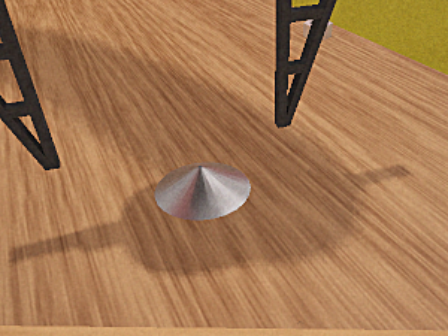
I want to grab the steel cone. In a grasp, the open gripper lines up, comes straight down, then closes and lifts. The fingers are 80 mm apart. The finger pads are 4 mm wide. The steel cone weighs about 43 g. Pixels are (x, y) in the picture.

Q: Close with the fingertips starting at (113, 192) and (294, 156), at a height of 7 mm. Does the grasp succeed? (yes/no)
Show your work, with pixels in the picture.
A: Way in: clear.
The fingers overlap it by 4 mm from their tips.
They meet a corner or a slope.
That's too steep for friction to hold.
Answer: no
